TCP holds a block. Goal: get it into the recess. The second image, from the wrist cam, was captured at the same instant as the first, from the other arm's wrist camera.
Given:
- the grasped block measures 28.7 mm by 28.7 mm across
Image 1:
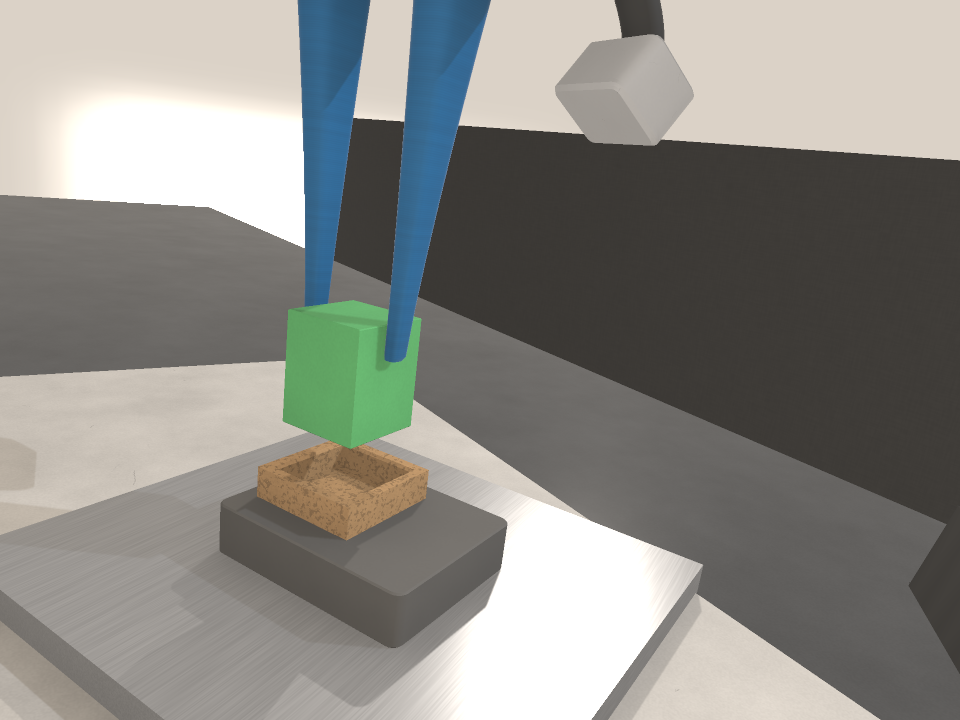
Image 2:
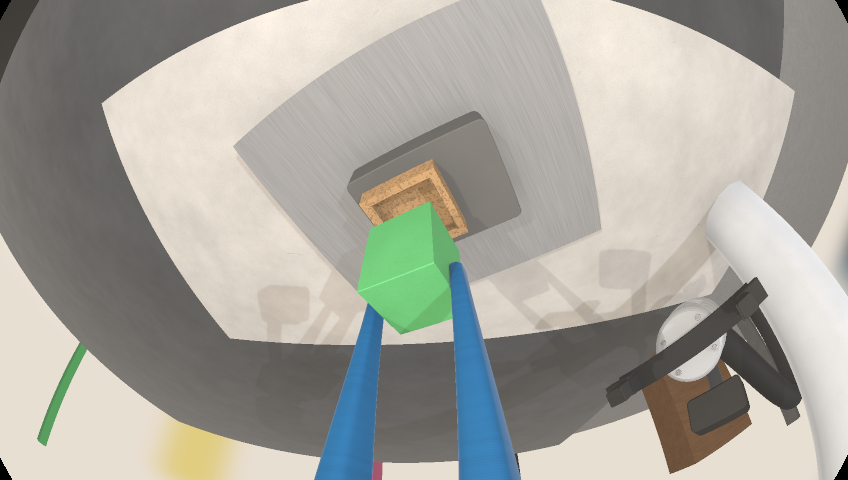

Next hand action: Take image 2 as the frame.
It's lined up and straight, so slide it straight in.
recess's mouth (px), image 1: [345, 468]
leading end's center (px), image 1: [347, 424]
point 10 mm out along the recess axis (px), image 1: [347, 439]
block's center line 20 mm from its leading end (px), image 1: [352, 364]
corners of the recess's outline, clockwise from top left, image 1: [278, 466], [343, 442], [410, 469], [348, 498]
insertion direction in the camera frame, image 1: [-0.12, 0.96, 0.27]
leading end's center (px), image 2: [415, 239]
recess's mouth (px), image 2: [415, 218]
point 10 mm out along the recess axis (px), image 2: [415, 230]
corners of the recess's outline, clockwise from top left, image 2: [371, 207], [429, 180], [456, 229], [403, 251]
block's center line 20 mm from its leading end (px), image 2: [415, 271]
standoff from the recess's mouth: 15.6 mm
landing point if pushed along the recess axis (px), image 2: [415, 219]
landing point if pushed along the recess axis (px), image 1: [344, 468]
